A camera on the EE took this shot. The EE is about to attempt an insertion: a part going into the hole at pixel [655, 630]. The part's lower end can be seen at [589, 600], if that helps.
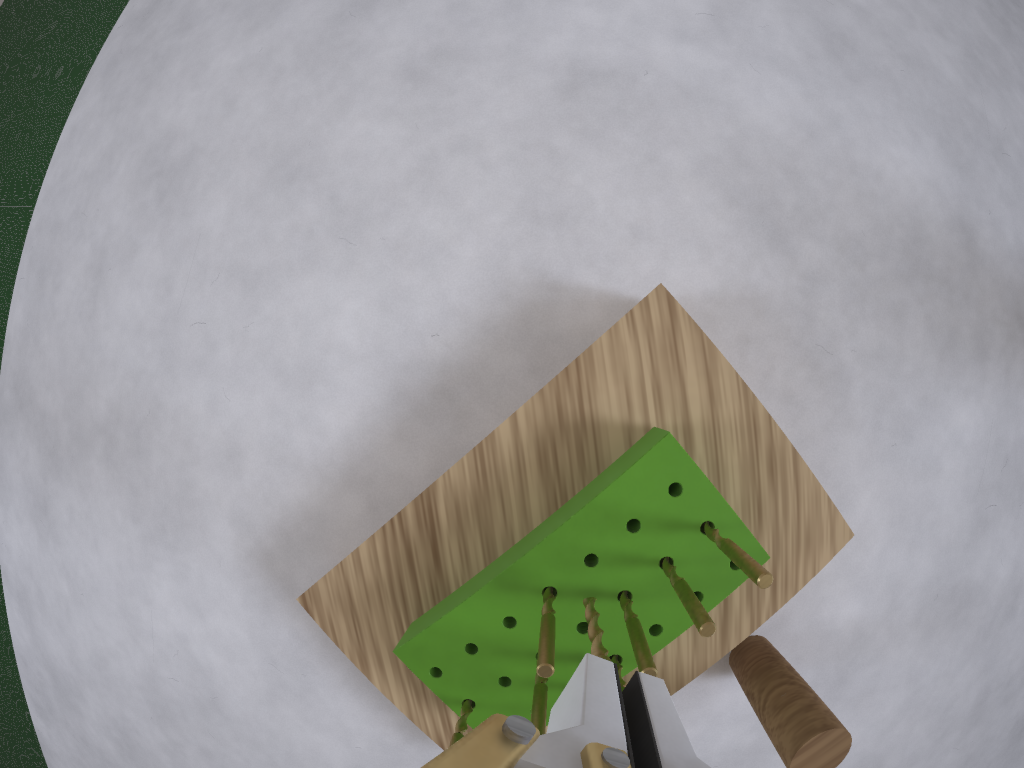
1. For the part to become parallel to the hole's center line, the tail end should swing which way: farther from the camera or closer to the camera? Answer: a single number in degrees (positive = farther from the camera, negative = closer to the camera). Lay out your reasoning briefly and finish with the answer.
Leading end at [589, 600]
30 mm back along its center line: [598, 645]
If it were straight, that would be at [595, 644]
The difference has a component of 1.6 px farther from the camera
At about 3.19 px/mm, that's 1.6 / 3.19 = 0.5 mm
Its tail end leans asin(0.5 / 30) = 1° that way, so its leading end points closer to the camera
Answer: -1
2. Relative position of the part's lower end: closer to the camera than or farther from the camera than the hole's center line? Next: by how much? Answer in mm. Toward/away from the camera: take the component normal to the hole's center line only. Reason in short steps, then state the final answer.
Leading end at [589, 600], hole at [655, 630]
Gap along the axis ≈ 14.5 mm
Pushed straight in, it lands at [587, 583]
Its miss has a component of 65.1 px closer to the camera
Scale that way ≈ 2.47 px/mm
Offset = 65.1 / 2.47 = 26.4 mm
Answer: Closer, 26.4 mm
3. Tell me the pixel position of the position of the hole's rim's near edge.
[654, 624]
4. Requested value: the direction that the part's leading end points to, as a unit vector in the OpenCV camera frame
[0.07, 0.01, 1.00]
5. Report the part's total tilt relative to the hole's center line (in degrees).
1 degree
